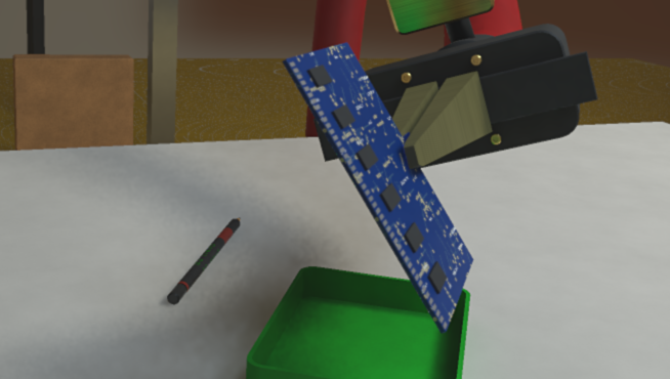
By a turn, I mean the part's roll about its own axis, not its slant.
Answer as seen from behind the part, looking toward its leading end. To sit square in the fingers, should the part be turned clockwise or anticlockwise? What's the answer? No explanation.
anticlockwise
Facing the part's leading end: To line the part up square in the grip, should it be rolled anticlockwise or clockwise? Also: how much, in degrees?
15.9° clockwise
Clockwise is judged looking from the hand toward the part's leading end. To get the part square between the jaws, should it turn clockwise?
no
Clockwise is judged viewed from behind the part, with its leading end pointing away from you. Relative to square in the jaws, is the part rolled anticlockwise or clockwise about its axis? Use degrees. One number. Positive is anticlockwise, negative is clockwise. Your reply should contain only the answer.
-15.9
